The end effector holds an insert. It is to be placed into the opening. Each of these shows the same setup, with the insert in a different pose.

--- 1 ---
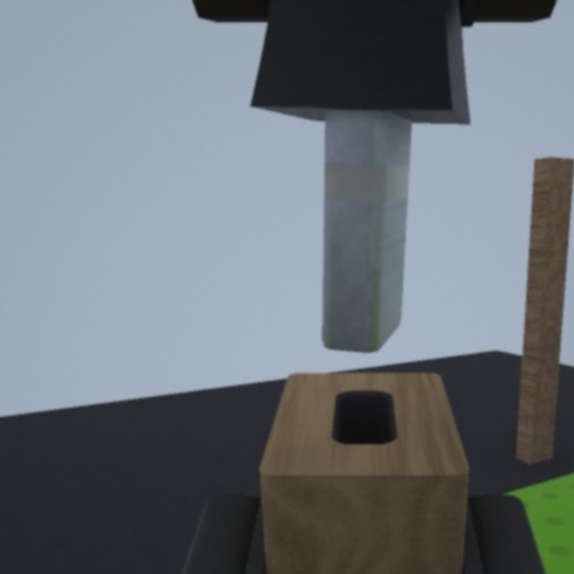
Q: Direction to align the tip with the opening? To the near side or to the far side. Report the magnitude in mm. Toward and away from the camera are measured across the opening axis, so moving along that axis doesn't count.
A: 5.0 mm to the far side

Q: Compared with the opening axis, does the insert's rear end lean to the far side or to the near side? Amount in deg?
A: 3° to the far side

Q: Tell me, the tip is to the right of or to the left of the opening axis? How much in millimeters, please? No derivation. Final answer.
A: 0.0 mm

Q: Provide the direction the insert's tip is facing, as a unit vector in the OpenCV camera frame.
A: [-0.03, 0.94, 0.33]

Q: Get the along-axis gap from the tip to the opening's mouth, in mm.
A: 11.2

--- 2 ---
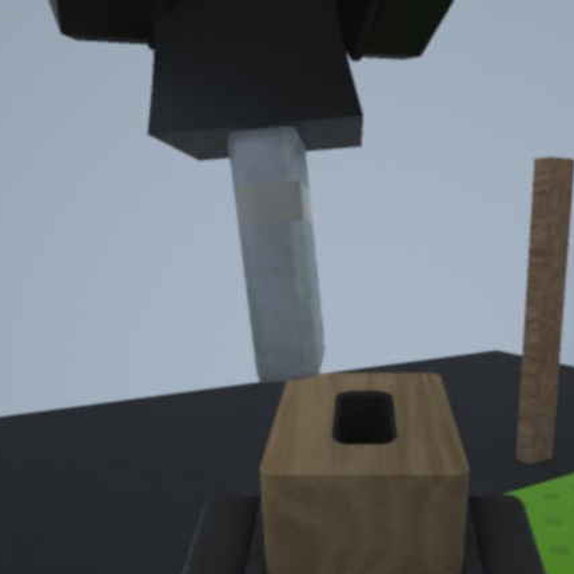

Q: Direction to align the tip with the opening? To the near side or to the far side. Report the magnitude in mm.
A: 9.3 mm to the far side

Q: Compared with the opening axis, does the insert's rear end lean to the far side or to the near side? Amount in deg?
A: 9° to the far side

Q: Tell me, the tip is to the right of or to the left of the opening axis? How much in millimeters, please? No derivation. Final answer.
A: 7.3 mm left

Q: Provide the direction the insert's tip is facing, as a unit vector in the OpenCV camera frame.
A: [0.08, 0.97, 0.23]

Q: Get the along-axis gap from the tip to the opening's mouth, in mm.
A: 9.3

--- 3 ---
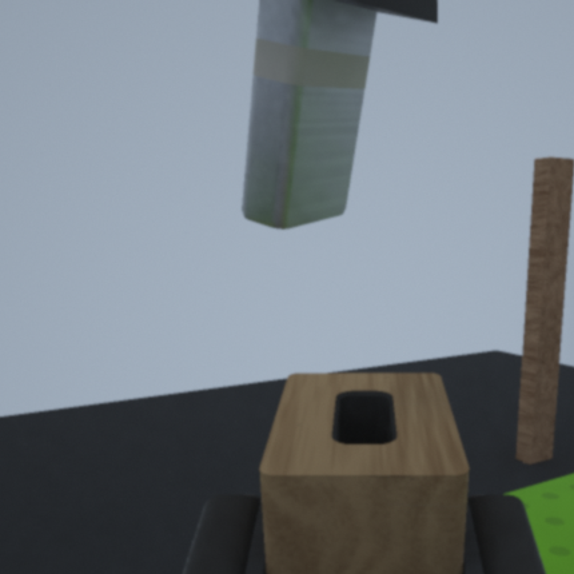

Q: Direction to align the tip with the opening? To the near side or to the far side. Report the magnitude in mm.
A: 5.2 mm to the near side

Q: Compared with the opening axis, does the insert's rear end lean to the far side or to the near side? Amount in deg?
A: 7° to the near side

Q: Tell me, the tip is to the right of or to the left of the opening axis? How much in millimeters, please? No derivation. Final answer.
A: 7.3 mm left

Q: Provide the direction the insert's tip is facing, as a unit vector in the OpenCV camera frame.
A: [-0.17, 0.86, 0.48]

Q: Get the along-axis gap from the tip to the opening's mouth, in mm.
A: 22.1

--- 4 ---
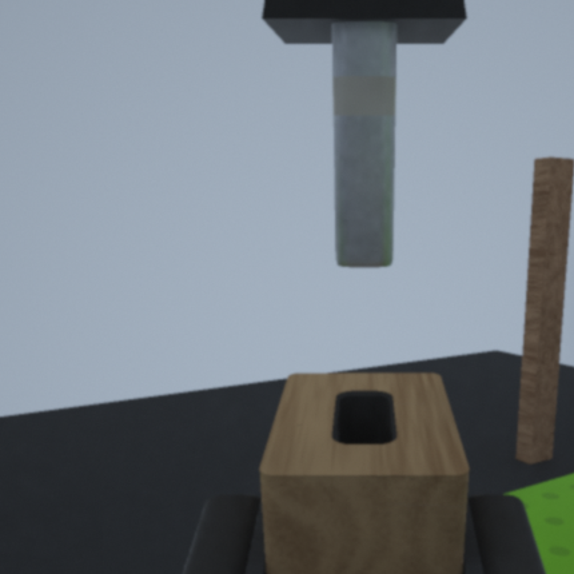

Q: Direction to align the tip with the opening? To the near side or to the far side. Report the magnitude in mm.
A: 0.0 mm

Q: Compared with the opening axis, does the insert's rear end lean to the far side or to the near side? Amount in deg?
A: 0°

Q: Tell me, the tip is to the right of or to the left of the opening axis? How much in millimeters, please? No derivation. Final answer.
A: 0.0 mm

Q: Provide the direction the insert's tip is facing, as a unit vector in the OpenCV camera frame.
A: [0.00, 0.93, 0.37]

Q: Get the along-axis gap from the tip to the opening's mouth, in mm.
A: 18.5

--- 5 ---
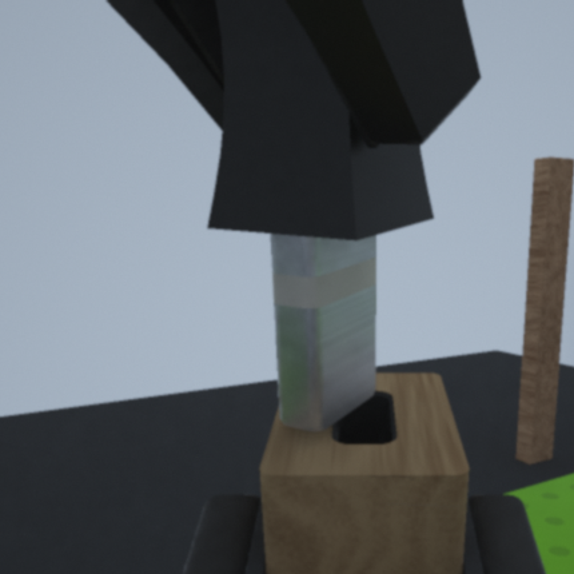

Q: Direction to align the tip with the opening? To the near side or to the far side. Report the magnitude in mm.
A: 0.2 mm to the near side

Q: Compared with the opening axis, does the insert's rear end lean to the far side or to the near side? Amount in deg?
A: 0°

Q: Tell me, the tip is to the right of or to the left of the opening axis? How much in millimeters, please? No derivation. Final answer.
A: 3.9 mm left

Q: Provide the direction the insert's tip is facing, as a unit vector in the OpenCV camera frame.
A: [0.00, 0.93, 0.37]

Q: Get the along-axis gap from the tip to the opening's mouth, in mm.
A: 0.9

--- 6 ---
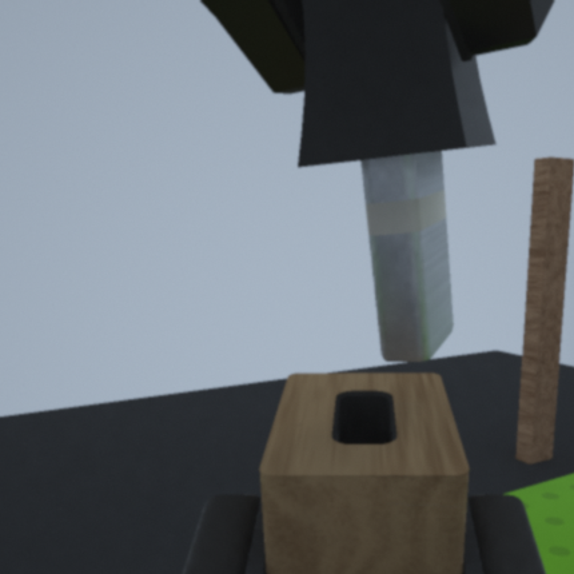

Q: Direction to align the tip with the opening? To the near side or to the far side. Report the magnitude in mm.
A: 3.4 mm to the near side

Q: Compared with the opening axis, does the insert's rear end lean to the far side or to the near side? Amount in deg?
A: 2° to the far side

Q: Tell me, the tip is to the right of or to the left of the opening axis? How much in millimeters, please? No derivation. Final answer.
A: 6.3 mm right

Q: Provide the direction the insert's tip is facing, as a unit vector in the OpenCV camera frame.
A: [0.11, 0.94, 0.33]

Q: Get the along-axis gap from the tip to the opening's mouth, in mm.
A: 7.6

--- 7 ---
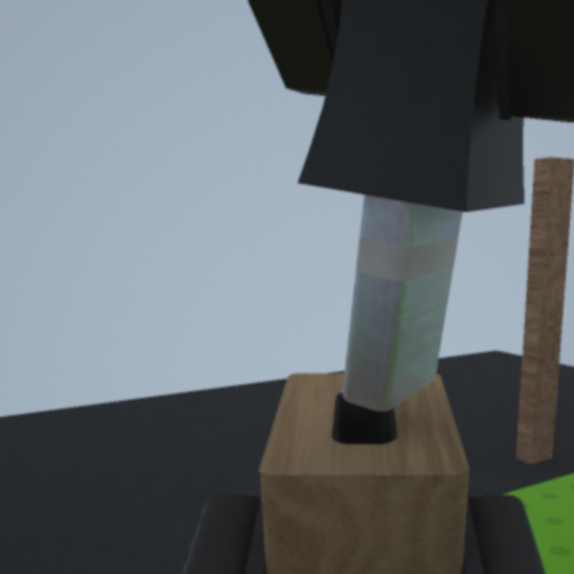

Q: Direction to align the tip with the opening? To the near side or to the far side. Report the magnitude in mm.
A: 2.2 mm to the far side

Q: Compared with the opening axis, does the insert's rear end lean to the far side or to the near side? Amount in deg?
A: 0°

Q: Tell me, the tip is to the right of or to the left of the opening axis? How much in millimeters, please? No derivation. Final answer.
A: 3.0 mm right

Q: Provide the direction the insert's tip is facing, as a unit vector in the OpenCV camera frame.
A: [-0.11, 0.92, 0.38]

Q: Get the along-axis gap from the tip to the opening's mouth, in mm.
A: 4.2

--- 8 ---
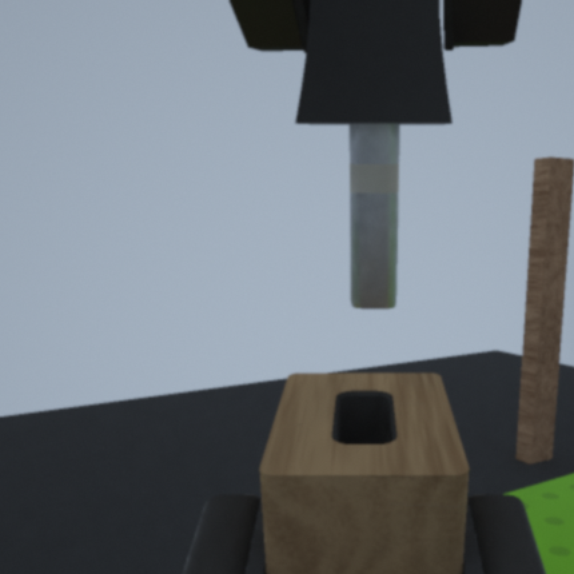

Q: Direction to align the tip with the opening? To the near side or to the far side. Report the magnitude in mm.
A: 14.9 mm to the near side

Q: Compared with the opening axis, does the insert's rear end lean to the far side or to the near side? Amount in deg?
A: 0°

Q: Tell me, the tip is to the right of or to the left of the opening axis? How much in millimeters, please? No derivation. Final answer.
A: 1.3 mm right

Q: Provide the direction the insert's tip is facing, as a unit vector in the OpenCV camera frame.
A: [0.00, 0.93, 0.37]

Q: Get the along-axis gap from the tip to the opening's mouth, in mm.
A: 10.6
